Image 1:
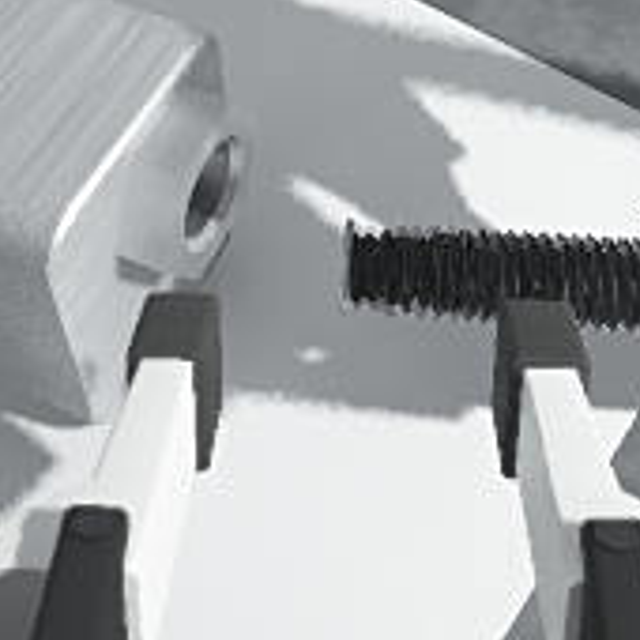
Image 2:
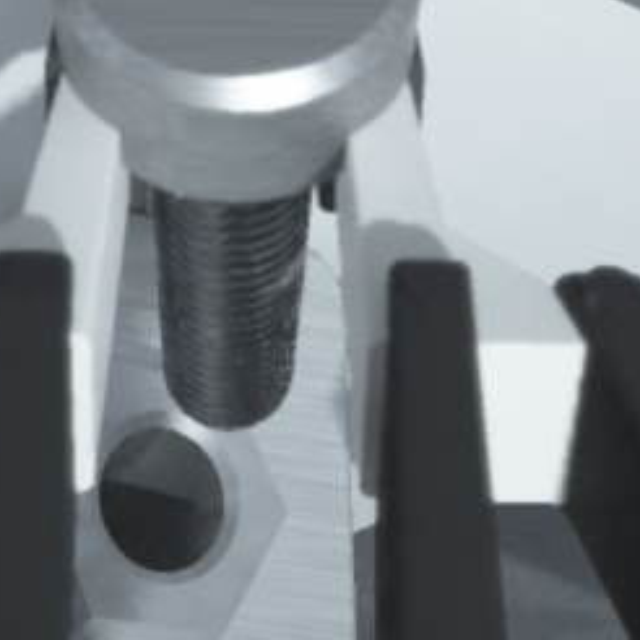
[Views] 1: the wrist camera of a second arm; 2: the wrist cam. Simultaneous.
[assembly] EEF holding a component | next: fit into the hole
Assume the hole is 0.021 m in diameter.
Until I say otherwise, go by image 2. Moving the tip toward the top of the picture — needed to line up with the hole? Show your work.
Tip at [228, 365], hole at [166, 493]
Gap along the axis ≈ 28.5 mm
Pushed straight in, it lands at [165, 429]
Its miss has a component of 63.8 px toward the top of the picture
Scale that way ≈ 6.76 px/mm
Offset = 63.8 / 6.76 = 9.4 mm
Answer: no
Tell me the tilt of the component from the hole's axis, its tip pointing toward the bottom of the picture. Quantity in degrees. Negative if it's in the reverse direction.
2
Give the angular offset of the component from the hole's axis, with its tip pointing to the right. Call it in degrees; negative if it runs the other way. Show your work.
Tip at [228, 365]
50 mm back along its center line: [232, 197]
If it were straight, that would be at [370, 220]
The difference has a component of 130.2 px to the left
At about 7.48 px/mm, that's 130.2 / 7.48 = 17.4 mm
Its tail end leans asin(17.4 / 50) = 20° that way, so its tip points to the right
Answer: 20
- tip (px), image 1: [343, 266]
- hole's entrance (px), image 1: [214, 194]
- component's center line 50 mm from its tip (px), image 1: [588, 282]
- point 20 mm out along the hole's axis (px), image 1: [303, 227]
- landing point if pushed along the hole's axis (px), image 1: [218, 219]
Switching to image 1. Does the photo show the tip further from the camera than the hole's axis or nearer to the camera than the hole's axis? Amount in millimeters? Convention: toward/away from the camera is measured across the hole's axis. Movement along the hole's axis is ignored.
further, 8.3 mm
